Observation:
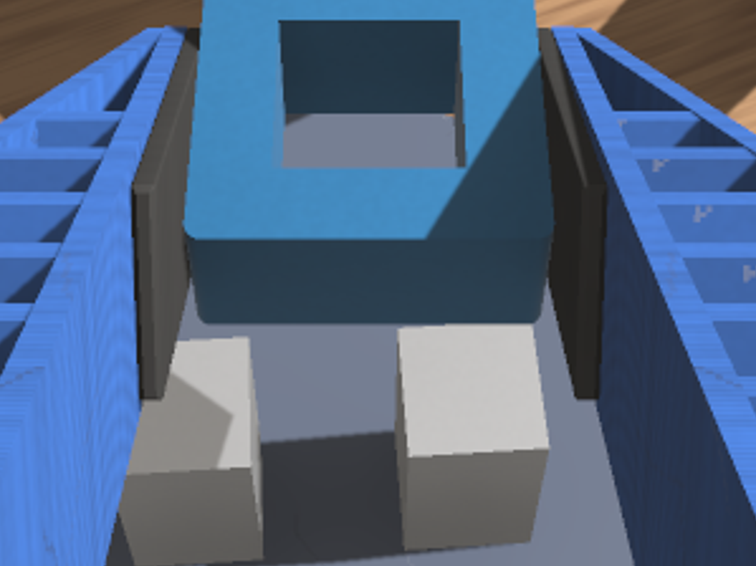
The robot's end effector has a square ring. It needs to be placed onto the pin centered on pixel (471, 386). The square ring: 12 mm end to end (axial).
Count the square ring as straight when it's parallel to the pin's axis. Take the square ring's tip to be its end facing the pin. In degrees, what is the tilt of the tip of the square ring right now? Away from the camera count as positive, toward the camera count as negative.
-2.8°
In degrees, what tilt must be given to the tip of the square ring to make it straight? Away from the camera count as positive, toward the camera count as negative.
+2.8°
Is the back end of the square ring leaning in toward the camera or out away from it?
away
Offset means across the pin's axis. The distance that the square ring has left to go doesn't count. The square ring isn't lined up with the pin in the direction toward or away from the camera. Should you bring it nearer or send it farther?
Farther
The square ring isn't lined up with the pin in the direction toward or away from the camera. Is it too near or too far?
Too near
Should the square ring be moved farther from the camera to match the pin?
Yes
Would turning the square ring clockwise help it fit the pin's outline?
No.
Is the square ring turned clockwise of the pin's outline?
Yes.
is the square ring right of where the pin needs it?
no
